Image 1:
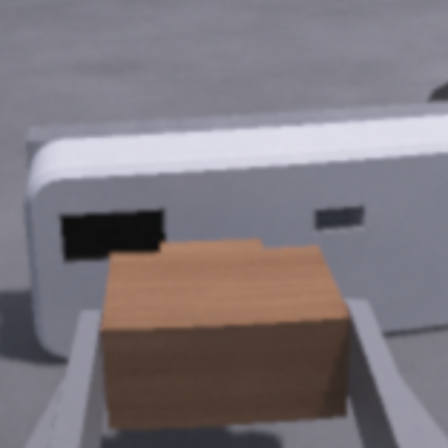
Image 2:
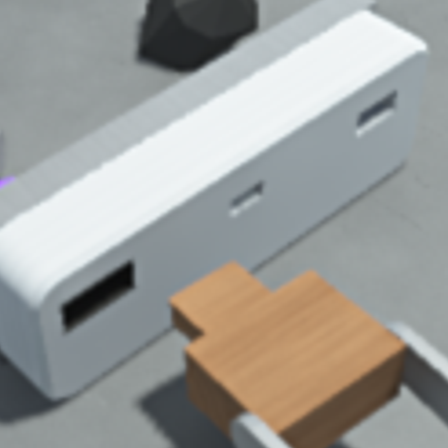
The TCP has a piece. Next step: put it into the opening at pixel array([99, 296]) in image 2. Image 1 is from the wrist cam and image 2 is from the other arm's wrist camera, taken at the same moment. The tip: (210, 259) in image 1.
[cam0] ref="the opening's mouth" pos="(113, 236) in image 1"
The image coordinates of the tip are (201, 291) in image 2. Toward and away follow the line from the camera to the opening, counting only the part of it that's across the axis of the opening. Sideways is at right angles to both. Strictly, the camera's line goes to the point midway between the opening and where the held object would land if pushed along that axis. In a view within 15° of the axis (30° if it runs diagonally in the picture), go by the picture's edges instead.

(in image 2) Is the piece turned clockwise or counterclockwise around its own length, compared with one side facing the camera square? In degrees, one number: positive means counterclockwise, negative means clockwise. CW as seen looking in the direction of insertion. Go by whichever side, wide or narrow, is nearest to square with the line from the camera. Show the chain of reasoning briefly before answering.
Across its tip, its midline runs from (170, 309) to (231, 273)
Square to the camera, that would run from (175, 320) to (227, 262)
So it's rolled about 29° clockwise
=> -29
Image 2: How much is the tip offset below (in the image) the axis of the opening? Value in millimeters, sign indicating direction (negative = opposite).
-15.6
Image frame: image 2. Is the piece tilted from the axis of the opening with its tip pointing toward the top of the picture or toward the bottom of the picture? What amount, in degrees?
2 degrees up
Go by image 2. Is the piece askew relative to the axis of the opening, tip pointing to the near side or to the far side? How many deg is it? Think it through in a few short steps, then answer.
Tip at (201, 291)
30 mm back along its center line: (292, 371)
If it were straight, that would be at (300, 371)
The difference has a component of 4.6 px to the near side
At about 1.91 px/mm, that's 4.6 / 1.91 = 2.4 mm
Its rear end leans asin(2.4 / 30) = 5° that way, so its tip points to the far side
=> 5 degrees to the far side
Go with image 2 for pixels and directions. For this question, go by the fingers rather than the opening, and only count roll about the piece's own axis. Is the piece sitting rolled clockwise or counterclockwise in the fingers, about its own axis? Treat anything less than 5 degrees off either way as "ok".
ok
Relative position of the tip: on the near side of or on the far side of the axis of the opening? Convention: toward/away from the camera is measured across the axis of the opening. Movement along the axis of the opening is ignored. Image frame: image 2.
Far side
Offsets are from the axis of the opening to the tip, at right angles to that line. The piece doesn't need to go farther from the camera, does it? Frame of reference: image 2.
No, it doesn't.
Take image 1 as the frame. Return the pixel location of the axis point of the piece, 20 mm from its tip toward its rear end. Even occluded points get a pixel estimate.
(217, 305)
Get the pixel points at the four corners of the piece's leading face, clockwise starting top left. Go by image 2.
(169, 298), (231, 261), (232, 284), (171, 321)
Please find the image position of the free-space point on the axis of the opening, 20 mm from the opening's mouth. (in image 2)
(158, 348)
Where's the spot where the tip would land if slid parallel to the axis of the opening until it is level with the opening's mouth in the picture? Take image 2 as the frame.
(158, 256)
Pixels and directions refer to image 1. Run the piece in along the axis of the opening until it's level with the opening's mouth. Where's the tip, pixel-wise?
(201, 229)
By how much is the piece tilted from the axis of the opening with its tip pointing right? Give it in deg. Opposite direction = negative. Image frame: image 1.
4
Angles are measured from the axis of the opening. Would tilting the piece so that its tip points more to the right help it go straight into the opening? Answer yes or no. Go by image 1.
no
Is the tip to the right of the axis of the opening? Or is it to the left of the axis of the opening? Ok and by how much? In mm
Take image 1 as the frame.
17.4 mm right
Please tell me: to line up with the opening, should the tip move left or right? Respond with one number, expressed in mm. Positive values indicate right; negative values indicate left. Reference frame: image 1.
-17.4
